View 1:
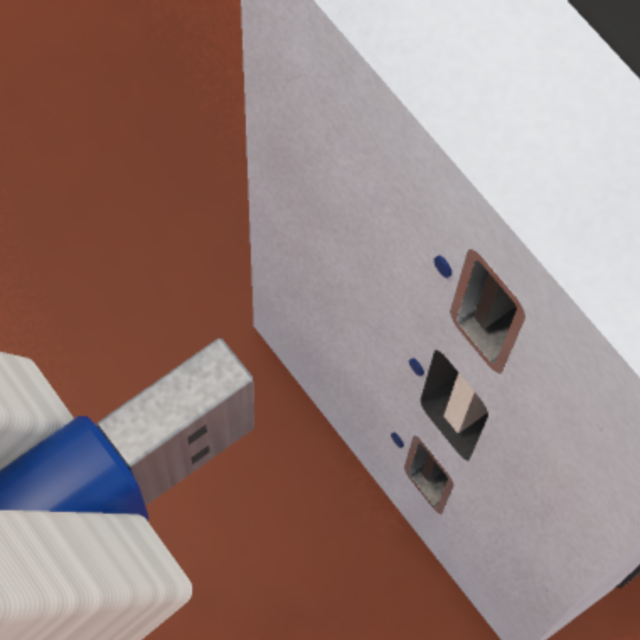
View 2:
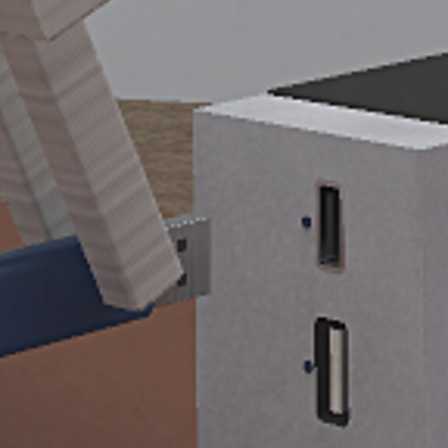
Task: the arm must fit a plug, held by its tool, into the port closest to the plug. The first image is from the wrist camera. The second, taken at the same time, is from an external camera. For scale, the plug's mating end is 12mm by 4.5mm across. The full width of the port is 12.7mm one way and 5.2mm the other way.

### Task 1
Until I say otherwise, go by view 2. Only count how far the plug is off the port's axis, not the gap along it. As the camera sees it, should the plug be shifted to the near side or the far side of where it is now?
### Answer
the near side
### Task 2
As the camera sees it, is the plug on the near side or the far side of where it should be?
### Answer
the far side
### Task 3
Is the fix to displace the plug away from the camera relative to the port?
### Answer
No
